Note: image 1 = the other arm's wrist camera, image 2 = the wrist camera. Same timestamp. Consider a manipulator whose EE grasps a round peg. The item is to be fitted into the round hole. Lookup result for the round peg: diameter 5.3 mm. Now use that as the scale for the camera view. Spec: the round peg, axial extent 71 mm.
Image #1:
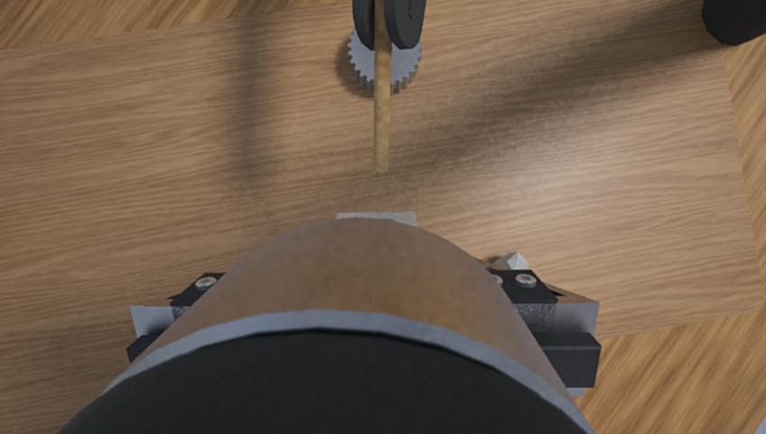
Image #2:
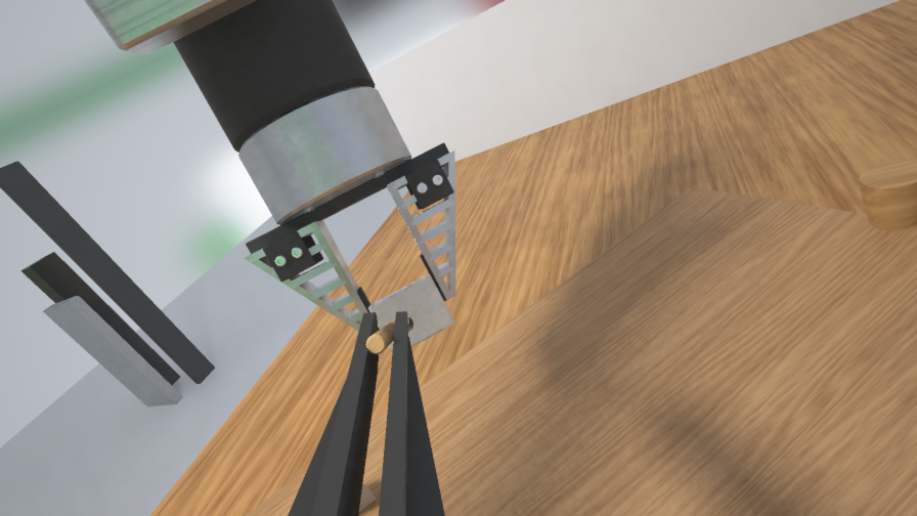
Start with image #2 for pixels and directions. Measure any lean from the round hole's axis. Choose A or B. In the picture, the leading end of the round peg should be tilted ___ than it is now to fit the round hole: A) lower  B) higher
B
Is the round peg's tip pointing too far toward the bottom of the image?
Yes
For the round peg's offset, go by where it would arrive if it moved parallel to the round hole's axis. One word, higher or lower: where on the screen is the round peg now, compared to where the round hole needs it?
higher
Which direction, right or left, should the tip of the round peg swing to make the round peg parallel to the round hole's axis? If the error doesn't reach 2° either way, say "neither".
left
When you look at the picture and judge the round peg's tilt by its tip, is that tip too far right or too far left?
The tip is too far right.
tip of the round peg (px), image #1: (380, 171)
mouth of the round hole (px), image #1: (386, 221)
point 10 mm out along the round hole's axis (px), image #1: (385, 197)
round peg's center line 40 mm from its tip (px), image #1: (383, 44)
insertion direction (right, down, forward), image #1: [0.02, 0.92, 0.40]
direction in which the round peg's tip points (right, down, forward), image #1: [-0.03, 0.89, 0.46]
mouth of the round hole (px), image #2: (405, 324)
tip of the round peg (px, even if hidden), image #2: (403, 321)
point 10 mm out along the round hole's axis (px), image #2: (405, 327)
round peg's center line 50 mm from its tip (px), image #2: (386, 335)
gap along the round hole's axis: 21.1 mm
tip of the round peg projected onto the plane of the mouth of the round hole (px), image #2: (404, 315)
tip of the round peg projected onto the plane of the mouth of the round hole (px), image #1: (381, 225)
